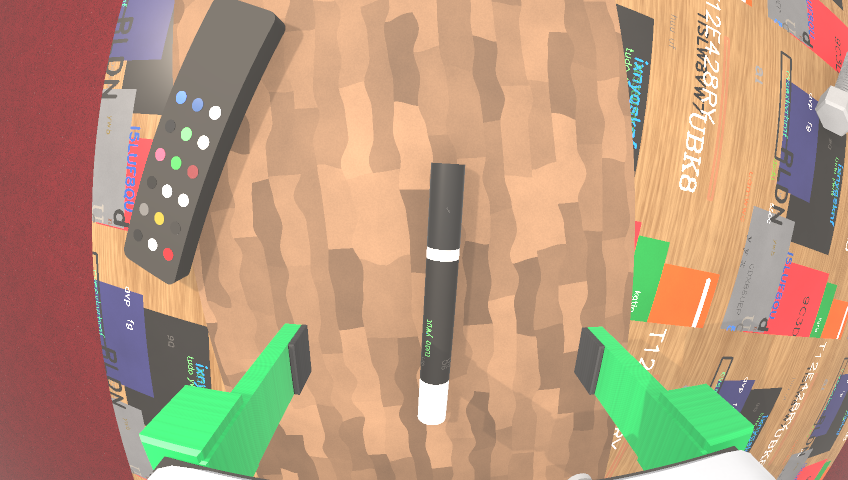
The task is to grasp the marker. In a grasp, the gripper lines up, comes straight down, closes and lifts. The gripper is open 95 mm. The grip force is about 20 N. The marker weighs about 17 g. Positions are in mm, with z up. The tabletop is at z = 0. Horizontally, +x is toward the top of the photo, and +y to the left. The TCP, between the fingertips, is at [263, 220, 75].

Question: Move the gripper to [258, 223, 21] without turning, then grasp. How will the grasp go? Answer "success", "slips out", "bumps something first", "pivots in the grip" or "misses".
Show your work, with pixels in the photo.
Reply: Open fingertips: [333, 307] and [530, 310]
Their height above the table: 21 mm
Way in: clear.
Between the pads: nothing. They close 5 mm short of it.
Answer: misses

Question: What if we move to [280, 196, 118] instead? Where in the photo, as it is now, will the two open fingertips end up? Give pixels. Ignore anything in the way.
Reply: [354, 372] and [712, 355]

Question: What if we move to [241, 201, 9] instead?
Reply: [381, 330] and [560, 330]

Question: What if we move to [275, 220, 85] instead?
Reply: [297, 330] and [593, 332]
